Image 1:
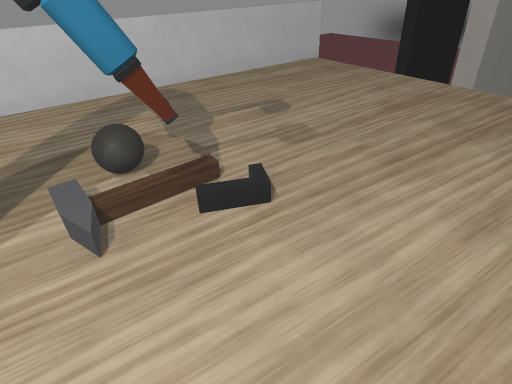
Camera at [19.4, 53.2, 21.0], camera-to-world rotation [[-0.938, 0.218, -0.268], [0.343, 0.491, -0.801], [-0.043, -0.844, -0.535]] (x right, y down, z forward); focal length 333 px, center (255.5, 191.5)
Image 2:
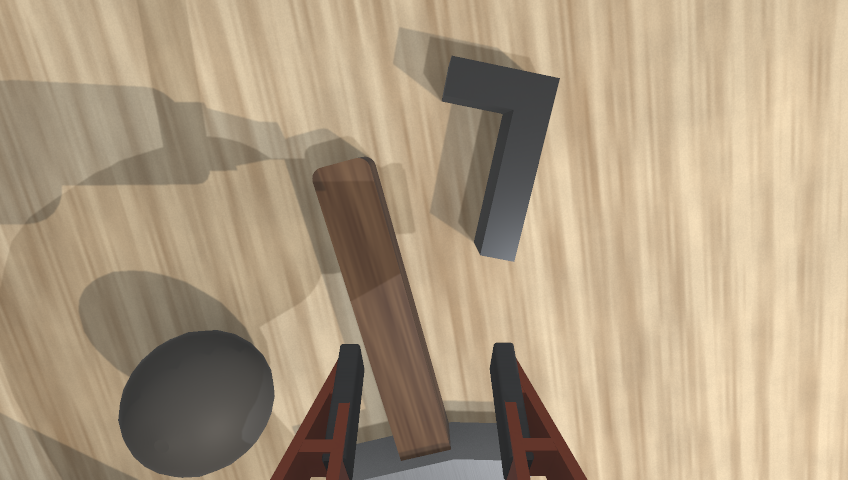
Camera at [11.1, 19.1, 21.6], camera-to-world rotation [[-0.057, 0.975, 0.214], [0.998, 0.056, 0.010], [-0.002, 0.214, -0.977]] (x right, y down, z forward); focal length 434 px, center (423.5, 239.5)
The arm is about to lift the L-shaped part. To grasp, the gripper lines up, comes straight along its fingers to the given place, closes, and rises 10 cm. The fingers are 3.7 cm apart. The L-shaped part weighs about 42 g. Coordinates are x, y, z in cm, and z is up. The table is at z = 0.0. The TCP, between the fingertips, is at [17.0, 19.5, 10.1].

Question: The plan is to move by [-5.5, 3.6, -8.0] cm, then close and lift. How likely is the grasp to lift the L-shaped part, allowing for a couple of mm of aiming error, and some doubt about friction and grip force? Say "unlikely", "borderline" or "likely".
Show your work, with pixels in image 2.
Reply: Open fingertips: [472, 160] and [556, 159]
Their height above the table: 2.1 cm
Way in: clear.
The fingers overlap it by 1.0 cm from their tips.
Width at the pads: 1.8 cm
Once gripped, the pads press on it head-on.
Weight: about 42 g
Center of mass: [503, 147]
The pads can hold that.
Answer: likely
